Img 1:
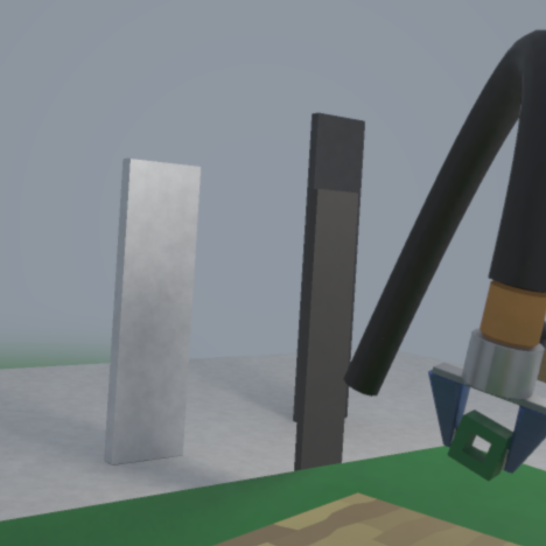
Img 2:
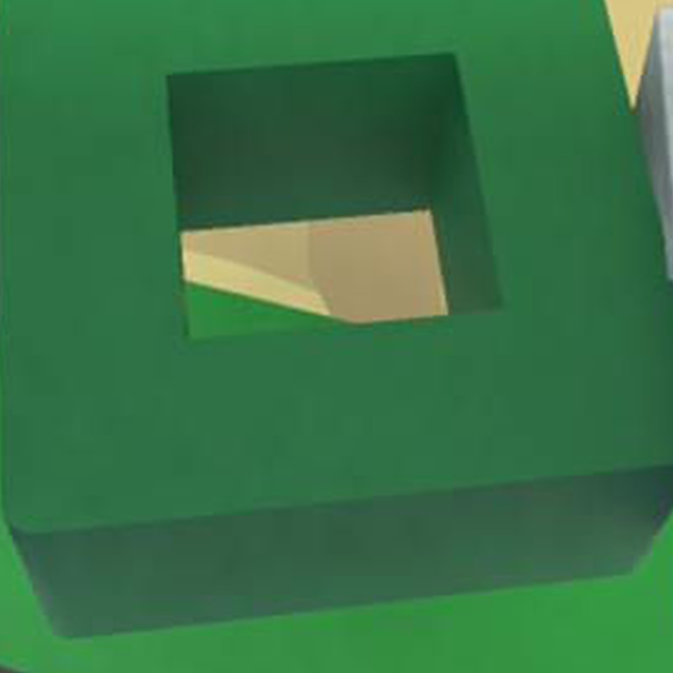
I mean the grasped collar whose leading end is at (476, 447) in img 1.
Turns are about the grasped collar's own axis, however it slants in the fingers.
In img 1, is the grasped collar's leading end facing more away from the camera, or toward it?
toward
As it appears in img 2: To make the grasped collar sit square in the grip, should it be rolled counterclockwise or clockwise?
clockwise
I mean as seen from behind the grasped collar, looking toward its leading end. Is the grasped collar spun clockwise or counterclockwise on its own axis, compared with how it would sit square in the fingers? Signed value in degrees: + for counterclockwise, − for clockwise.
9
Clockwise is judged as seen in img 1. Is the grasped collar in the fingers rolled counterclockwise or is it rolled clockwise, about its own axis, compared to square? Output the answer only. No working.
clockwise
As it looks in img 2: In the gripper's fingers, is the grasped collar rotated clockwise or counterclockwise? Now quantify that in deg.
9° counterclockwise
